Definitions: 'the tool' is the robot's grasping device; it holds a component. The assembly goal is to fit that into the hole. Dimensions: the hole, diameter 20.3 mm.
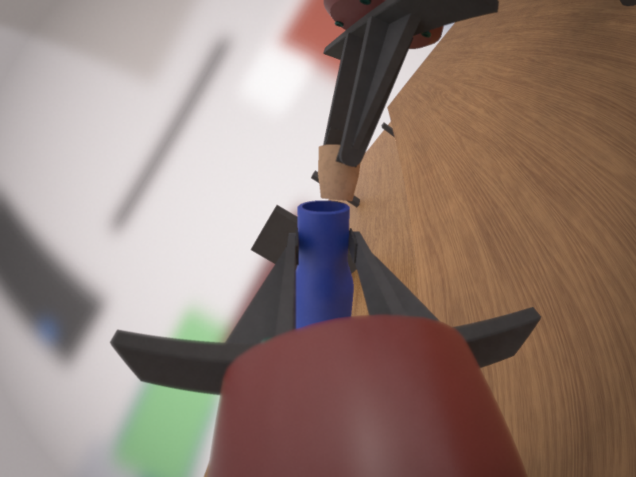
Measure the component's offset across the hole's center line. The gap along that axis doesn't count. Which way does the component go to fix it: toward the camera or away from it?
Toward the camera, 5.8 mm.

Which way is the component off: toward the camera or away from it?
Away from the camera, 5.8 mm.

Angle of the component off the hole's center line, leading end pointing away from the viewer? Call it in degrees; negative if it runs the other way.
-11

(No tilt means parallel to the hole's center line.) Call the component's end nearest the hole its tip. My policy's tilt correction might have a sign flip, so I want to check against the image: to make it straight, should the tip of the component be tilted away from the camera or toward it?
The tip should be tilted away from the camera.

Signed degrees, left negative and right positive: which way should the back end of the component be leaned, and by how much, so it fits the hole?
-4°

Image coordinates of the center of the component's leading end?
[336, 199]

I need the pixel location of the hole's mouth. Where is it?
[323, 206]

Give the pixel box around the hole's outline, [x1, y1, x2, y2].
[302, 200, 345, 211]

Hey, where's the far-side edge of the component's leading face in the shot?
[335, 198]

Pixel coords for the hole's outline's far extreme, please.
[324, 200]

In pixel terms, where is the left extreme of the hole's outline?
[302, 205]

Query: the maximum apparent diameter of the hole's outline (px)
43

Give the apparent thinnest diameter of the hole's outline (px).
11

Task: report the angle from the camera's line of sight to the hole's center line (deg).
75

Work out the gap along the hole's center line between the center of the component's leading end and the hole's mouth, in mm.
1.9

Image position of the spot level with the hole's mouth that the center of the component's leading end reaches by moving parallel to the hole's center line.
[336, 203]

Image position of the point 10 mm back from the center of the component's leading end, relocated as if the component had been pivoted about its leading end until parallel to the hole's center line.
[336, 179]
